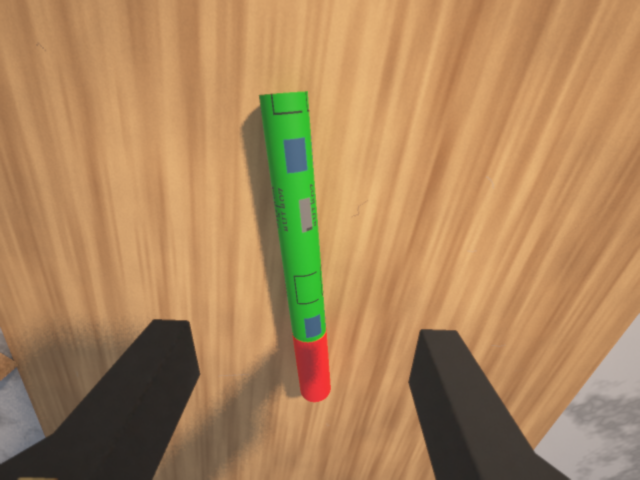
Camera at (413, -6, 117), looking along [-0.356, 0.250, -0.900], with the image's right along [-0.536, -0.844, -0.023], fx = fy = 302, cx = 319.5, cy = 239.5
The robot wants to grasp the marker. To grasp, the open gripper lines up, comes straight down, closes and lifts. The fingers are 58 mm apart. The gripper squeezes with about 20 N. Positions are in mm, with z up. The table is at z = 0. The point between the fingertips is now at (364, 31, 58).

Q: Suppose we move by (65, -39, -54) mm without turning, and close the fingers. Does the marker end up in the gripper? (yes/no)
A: no

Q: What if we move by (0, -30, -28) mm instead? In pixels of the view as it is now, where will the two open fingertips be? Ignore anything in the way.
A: (297, 249) and (476, 255)

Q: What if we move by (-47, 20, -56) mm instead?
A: (274, 339) and (389, 343)
